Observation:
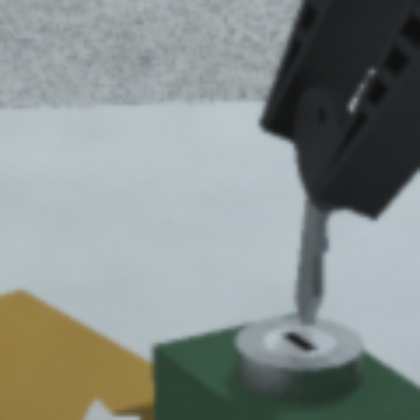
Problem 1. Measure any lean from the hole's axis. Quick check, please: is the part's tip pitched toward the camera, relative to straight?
No
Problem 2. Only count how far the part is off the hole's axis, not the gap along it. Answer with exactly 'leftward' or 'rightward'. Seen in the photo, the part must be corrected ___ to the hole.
leftward
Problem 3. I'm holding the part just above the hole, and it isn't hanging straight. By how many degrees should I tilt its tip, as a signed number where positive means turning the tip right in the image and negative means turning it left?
6°
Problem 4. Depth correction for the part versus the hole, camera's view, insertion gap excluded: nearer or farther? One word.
nearer
